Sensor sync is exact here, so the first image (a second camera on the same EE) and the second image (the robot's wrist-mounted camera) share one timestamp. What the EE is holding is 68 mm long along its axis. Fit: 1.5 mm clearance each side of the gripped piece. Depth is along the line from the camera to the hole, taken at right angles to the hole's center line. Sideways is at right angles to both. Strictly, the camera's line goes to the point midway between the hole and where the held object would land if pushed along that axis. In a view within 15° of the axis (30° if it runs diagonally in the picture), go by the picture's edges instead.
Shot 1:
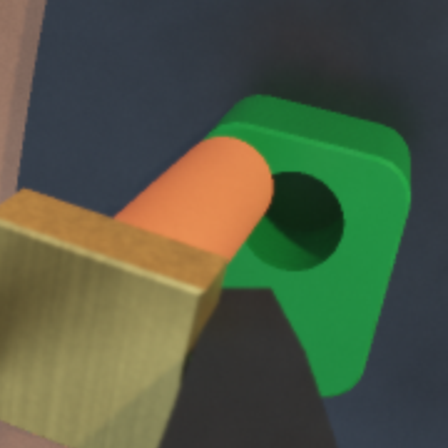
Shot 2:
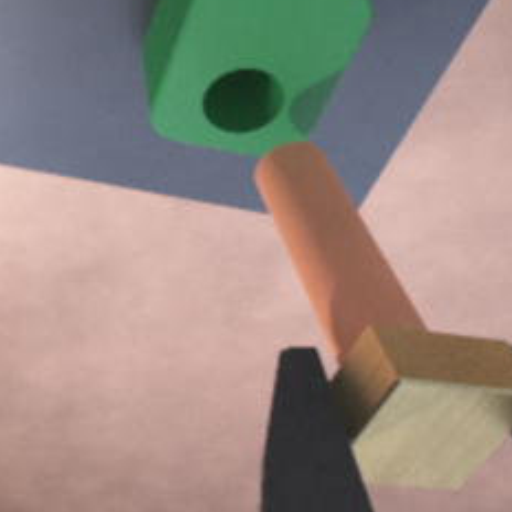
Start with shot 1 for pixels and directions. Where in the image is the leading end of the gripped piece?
[225, 184]
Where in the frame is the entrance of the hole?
[291, 222]
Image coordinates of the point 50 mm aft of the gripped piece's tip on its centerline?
[126, 294]
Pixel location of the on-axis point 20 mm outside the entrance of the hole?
[279, 256]
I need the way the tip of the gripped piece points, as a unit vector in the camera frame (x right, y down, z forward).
[0.10, -0.37, 0.92]
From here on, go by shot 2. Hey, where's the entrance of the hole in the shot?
[243, 101]
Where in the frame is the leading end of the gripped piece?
[290, 169]
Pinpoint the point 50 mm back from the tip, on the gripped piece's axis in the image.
[381, 345]
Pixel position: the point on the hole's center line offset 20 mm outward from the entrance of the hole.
[259, 154]
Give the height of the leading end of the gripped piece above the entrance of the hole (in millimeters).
12.9 mm
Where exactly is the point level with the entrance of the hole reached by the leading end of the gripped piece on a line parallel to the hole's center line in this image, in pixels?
[278, 135]
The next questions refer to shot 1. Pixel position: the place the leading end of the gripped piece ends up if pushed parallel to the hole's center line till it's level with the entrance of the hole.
[237, 166]
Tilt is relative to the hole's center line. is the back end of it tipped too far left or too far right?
left
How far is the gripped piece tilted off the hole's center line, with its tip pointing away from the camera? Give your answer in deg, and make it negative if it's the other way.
-4
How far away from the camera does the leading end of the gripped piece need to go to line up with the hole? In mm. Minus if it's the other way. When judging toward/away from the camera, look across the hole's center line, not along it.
5.1
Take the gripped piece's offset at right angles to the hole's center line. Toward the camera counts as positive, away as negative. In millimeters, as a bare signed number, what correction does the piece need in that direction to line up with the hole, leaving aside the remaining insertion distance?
-5.1
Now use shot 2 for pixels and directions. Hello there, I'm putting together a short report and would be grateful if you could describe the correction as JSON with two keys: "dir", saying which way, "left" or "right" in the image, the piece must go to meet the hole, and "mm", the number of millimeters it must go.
{"dir": "left", "mm": 5.7}
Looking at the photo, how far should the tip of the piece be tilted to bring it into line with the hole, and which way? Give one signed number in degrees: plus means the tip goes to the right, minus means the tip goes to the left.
6°
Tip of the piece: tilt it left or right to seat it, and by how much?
Right by 6°
